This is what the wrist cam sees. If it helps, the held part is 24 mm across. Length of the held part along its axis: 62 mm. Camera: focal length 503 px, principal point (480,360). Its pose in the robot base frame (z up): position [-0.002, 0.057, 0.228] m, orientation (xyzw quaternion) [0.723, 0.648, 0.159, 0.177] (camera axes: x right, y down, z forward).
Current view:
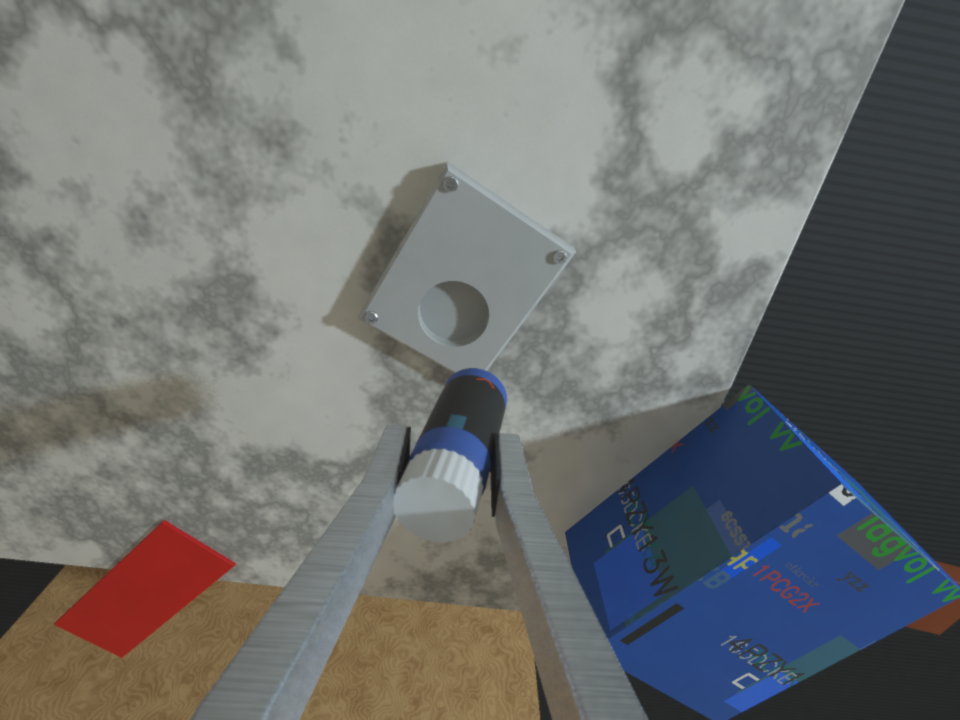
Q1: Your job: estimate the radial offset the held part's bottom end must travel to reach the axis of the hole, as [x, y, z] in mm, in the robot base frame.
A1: [-9.5, -9.9, 0.0]
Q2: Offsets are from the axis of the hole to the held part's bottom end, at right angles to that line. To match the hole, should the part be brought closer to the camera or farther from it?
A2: Closer
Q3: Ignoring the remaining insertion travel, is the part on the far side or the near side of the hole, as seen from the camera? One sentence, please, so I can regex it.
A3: It is on the far side.
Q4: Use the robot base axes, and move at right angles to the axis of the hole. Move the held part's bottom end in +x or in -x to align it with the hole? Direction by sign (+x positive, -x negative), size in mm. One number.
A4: -9.5
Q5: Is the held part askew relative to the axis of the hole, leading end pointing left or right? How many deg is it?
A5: Right, 10 deg
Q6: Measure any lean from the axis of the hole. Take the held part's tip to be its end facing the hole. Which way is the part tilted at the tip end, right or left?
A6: Right
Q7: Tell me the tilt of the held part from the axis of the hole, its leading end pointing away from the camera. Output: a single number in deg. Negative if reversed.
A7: 0
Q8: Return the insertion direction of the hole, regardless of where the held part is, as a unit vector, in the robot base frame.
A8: [0.00, 0.00, -1.00]
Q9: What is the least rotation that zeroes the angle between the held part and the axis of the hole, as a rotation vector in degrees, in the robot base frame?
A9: [-10, 2, 0]
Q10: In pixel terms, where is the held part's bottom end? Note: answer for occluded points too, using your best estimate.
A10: (476,394)
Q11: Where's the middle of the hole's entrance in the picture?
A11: (453,314)
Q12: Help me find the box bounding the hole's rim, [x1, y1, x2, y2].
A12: [418, 281, 489, 346]
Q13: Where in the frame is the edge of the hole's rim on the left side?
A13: (418,312)
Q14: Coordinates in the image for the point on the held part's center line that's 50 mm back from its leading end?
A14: (444,480)
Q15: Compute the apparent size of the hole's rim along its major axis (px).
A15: 71 px
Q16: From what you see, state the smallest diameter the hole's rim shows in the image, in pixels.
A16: 65 px
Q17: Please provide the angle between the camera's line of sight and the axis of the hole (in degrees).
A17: 23 deg
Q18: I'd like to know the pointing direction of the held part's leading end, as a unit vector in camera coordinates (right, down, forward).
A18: [0.18, -0.44, 0.88]
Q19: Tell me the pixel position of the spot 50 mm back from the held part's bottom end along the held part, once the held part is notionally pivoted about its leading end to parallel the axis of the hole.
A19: (475,485)
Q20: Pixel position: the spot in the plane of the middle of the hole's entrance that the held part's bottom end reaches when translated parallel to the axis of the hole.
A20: (477,331)
